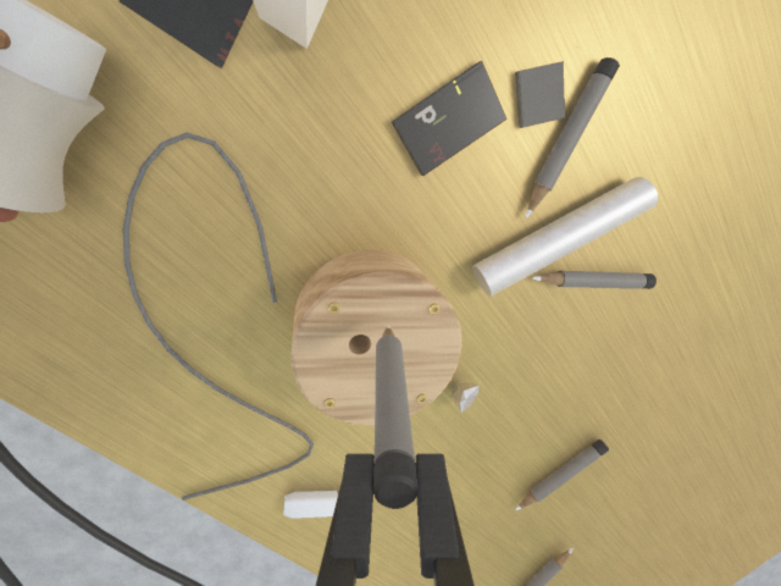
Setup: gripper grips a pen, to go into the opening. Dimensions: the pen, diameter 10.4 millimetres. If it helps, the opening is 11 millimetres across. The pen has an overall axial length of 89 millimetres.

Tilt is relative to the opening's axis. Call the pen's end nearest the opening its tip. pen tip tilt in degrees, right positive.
9.3
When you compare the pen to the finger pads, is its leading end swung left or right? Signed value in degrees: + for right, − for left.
-2.2
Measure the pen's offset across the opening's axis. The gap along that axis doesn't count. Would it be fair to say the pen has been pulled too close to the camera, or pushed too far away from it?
pulled
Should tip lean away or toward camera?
toward
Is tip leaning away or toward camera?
away
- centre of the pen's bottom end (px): (387, 326)
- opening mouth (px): (360, 344)
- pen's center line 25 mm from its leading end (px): (389, 354)
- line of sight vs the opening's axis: 29.2 degrees
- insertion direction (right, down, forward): [-0.21, -0.35, 0.91]
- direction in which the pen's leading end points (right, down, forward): [-0.04, -0.35, 0.93]
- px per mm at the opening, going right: 2.1
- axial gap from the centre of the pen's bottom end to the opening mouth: 12.8 mm
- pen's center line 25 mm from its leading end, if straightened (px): (400, 353)
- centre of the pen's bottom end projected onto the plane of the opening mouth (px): (382, 314)
